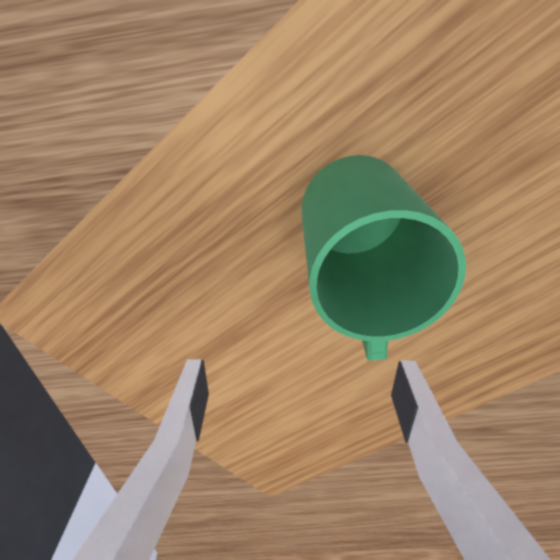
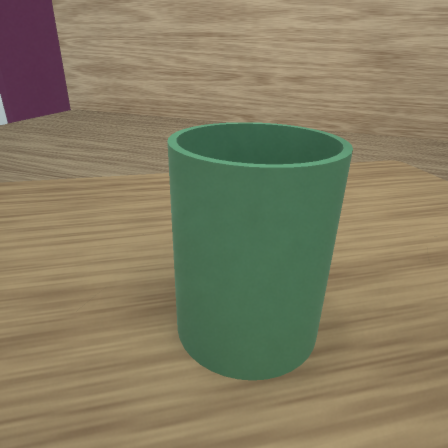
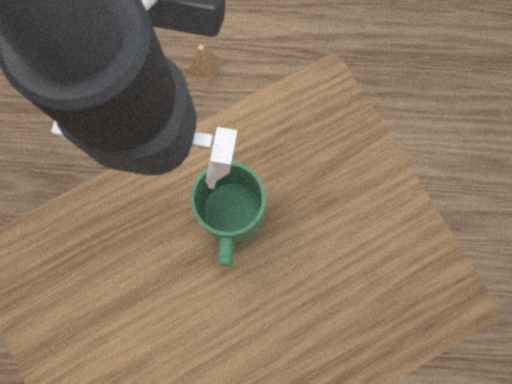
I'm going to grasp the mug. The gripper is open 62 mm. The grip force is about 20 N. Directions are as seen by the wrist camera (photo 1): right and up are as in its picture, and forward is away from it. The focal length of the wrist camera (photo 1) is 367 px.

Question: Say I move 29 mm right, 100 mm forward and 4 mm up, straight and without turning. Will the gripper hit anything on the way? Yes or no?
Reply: Yes
